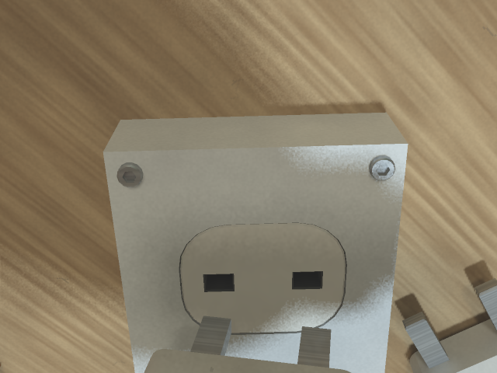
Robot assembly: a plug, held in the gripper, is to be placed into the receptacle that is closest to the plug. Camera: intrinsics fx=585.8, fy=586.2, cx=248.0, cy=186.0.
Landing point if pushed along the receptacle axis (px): [263, 282]

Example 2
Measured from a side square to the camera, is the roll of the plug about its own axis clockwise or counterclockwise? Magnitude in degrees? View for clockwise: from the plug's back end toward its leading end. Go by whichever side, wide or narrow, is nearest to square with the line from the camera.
Counterclockwise, 8°
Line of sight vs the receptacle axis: 35°
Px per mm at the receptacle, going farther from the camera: 3.3

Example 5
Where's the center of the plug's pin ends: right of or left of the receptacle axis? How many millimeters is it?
Right, 0.1 mm
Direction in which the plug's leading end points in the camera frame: [0.16, -0.43, 0.89]
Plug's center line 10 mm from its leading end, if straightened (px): [268, 360]

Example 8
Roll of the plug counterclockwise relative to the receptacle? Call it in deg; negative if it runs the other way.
-2
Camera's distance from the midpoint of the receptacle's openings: 14.8 cm

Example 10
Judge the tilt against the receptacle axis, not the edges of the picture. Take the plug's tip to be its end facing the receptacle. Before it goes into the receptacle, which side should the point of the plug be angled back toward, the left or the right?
It should be angled back toward the left.
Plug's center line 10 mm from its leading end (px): [259, 359]
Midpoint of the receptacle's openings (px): [263, 281]

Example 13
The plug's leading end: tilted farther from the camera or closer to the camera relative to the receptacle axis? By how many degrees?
Farther, 1°
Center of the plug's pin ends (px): [266, 328]
